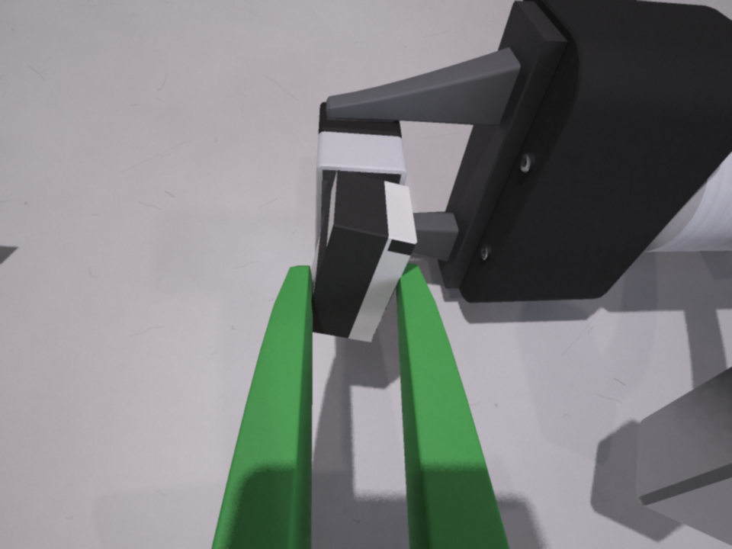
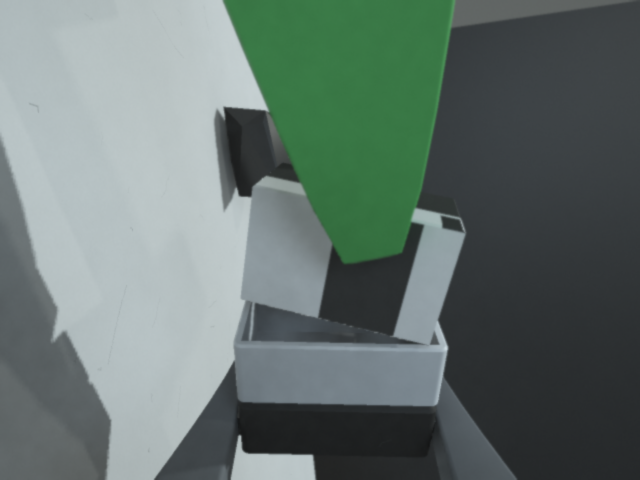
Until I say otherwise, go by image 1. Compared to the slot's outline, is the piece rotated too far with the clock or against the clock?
with

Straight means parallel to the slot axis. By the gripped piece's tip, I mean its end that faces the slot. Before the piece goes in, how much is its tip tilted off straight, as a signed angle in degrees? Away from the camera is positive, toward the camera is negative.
+8°

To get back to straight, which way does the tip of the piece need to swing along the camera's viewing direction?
Toward the camera

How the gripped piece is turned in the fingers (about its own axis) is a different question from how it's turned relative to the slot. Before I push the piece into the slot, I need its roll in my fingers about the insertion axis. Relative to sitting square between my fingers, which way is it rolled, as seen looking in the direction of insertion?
Clockwise

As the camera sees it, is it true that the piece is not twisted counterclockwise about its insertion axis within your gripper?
Yes
